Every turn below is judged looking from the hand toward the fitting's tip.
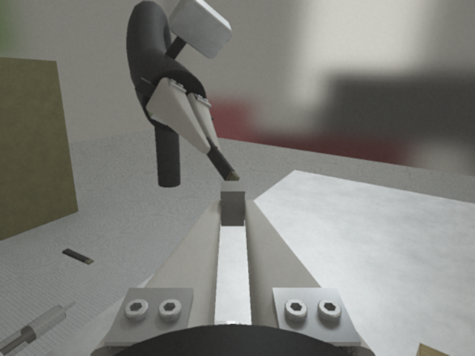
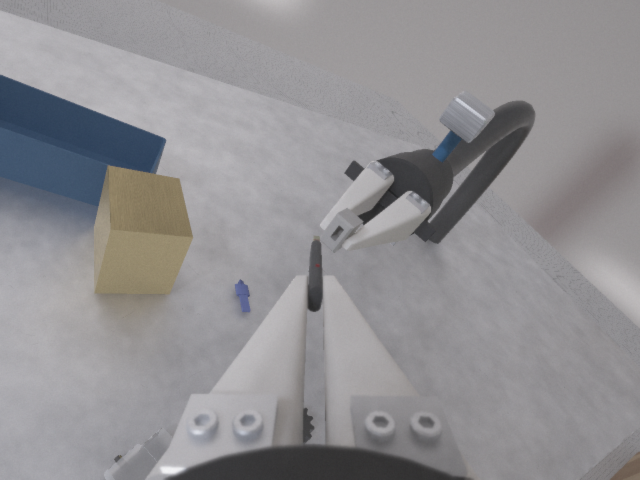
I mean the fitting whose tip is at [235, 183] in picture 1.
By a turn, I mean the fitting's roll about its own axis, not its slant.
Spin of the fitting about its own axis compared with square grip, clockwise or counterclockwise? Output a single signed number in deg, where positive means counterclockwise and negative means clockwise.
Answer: -8.1
